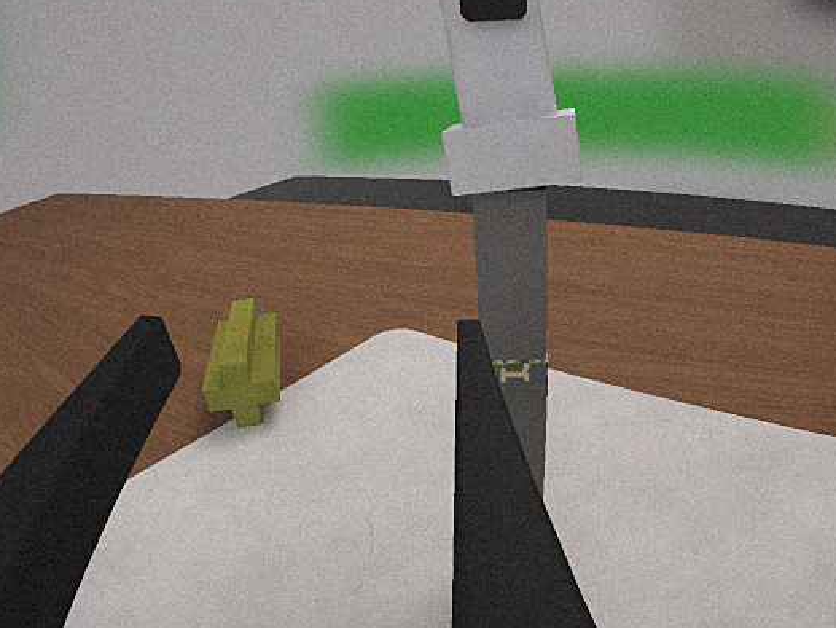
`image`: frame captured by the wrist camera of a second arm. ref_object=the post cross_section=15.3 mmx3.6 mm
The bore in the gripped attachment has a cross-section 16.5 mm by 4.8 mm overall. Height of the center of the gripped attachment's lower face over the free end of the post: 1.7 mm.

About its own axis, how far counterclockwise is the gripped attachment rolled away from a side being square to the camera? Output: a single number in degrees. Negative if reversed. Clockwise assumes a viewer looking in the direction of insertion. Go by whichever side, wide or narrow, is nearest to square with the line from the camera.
-7

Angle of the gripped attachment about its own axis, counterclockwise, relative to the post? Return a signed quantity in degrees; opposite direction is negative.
-7

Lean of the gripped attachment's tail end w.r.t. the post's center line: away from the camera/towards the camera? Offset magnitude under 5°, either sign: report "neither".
neither

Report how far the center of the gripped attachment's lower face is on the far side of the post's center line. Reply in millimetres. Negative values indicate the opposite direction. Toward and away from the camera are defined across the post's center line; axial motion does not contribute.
0.0

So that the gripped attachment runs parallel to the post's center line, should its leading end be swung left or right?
left

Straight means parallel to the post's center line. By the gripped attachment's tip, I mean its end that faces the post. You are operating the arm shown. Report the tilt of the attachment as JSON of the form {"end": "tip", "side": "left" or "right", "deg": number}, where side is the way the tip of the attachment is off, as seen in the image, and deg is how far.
{"end": "tip", "side": "right", "deg": 6}

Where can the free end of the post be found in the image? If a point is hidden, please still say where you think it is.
(509, 189)

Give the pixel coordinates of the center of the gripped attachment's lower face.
(519, 181)

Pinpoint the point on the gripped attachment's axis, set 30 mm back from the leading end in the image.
(496, 36)

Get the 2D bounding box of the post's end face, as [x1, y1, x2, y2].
[472, 186, 546, 192]

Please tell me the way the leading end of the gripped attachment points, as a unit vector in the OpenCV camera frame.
[0.17, 0.93, 0.32]

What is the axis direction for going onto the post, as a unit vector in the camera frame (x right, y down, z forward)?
[0.06, 0.94, 0.34]

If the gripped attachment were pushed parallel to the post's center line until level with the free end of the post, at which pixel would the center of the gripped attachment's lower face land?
(520, 189)

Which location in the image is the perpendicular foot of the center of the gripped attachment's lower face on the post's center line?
(508, 181)

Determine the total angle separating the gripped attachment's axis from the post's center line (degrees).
6°
